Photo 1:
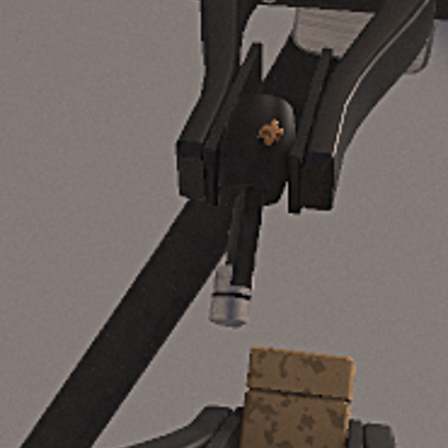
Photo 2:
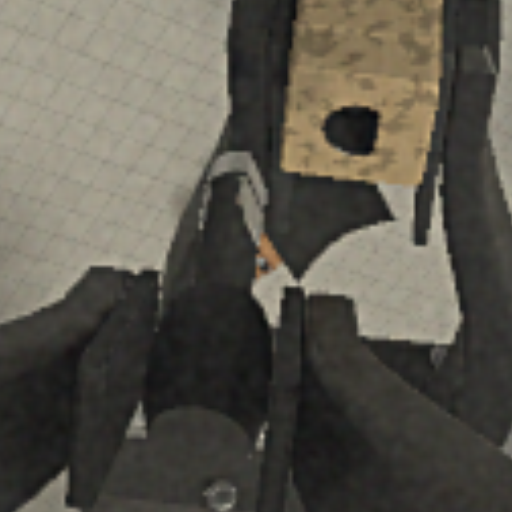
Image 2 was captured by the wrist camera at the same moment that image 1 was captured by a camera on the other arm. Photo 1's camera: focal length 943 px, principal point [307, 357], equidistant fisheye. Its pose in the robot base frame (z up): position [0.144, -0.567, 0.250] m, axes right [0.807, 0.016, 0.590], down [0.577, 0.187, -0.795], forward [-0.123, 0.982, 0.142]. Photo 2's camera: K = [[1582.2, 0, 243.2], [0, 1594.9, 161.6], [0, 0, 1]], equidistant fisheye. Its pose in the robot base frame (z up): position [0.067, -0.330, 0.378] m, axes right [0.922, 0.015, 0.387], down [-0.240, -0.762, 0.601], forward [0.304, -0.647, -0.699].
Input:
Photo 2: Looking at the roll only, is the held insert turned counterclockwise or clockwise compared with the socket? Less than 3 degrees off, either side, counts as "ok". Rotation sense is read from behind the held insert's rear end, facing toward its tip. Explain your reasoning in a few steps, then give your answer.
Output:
Across its tip, its midline runs from [217, 178] to [265, 169]
Matched to the socket, that would run from [216, 171] to [266, 177]
So it's rolled about 23° counterclockwise
=> counterclockwise

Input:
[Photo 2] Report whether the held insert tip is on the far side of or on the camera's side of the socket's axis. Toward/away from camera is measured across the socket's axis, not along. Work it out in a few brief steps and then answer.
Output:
Photo 2: tip at [241, 174], socket at [357, 130]
Photo 1: tip at [230, 323], socket at [305, 355]
Let g be the gap along the axis, d the offset away from photo 2's camera, and s the offset to the right in photo 2
s ≈ -11.0 mm
In photo 2 it looks 5.3 mm out along the axis: 0.7 g + 0.71 d + 0.04 s = 5.3
In photo 1 it looks 3.4 mm out along the axis: 1.0 g + 0.08 d + 0.01 s = 3.4
Solving: g = 3.1 mm, d = 5.0 mm
=> far side

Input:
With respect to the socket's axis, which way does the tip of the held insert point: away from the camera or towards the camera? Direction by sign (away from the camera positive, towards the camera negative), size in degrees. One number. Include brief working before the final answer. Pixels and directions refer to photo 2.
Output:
If it were straight, the held insert would be seen about 47° from end-on
It's seen about 42° from end-on
Its rear end leans 47 - 42 = 5° towards the camera, so its tip points away from the camera
=> 5

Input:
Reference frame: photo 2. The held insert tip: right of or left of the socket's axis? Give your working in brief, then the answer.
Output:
Tip at [241, 174], socket at [357, 130]
Gap along the axis ≈ 3.1 mm
Pushed straight in, it lands at [244, 152]
Its miss has a component of 109.1 px left
Scale that way ≈ 9.9 px/mm
Offset = 109.1 / 9.9 = 11.0 mm
=> left

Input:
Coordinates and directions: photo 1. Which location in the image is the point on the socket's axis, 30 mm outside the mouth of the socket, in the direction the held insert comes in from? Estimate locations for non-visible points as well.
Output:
[329, 163]

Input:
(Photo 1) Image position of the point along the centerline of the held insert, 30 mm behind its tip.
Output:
[259, 134]

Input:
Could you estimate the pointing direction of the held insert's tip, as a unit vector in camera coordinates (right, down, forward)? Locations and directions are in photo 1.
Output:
[-0.13, 0.98, -0.17]

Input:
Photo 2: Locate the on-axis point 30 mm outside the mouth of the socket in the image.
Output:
[335, 374]

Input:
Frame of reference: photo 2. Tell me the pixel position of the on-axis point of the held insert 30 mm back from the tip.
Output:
[205, 402]

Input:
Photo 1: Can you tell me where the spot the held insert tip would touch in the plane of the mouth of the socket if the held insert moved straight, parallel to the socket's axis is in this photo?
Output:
[227, 344]
